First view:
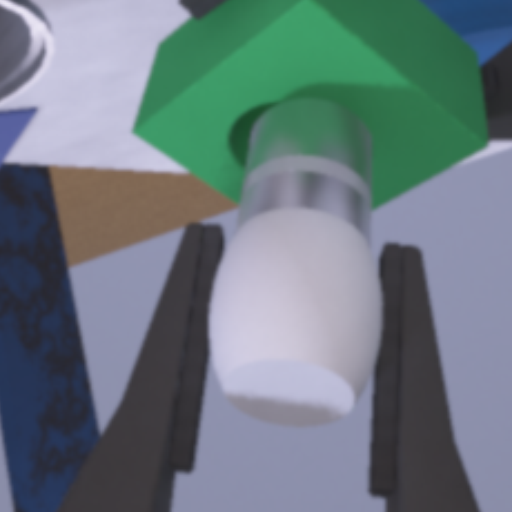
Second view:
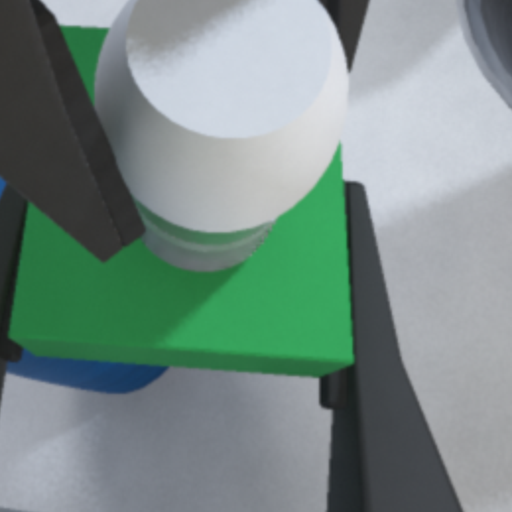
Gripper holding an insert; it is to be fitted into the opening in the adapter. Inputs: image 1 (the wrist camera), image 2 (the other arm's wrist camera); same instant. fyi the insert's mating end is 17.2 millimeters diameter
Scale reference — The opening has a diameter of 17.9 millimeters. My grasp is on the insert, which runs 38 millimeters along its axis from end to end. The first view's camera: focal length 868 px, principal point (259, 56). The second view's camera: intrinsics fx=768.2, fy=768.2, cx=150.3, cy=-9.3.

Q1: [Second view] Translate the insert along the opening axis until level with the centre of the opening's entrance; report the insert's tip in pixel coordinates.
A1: (200, 200)
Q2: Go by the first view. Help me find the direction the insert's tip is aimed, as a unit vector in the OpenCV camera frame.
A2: [0.11, -0.65, 0.75]
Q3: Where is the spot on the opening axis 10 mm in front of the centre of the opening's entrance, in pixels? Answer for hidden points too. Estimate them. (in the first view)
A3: (282, 198)
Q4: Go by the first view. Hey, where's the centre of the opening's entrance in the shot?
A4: (288, 146)
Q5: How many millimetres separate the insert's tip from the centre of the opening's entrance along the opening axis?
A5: 2.9 mm
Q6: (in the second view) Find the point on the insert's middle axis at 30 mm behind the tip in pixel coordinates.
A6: (219, 88)
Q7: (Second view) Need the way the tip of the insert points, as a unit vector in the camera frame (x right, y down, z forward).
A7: [0.01, 0.51, 0.86]
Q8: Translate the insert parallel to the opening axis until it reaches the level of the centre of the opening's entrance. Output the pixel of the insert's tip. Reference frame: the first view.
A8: (313, 125)
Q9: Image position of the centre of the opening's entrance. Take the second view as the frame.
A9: (195, 151)
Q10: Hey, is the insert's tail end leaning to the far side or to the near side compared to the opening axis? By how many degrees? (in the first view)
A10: 0°
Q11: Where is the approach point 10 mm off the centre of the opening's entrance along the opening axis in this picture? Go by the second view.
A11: (198, 121)
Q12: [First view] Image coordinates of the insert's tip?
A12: (311, 139)
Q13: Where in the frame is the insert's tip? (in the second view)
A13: (201, 193)
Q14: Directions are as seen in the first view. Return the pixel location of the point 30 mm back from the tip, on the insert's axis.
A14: (294, 326)
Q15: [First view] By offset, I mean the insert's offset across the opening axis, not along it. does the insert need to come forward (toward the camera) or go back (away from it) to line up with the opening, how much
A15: back, 5.0 mm
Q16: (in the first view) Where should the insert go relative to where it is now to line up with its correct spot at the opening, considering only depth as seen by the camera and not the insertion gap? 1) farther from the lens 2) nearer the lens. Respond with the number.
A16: 1
